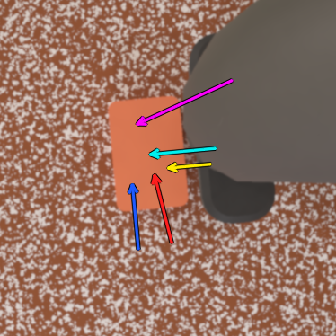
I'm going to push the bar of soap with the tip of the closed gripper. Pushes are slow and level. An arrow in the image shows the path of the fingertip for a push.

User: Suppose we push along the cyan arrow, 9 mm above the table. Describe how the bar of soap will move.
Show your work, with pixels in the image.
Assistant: The push goes from (215, 148) to (150, 154).
In the image, it goes mostly left.
The center of mass is at (148, 154).
The push's line passes through the center of mass.
Pushing left, through the center of mass, slides it with almost no turn.
Answer: It slides along with almost no turn.
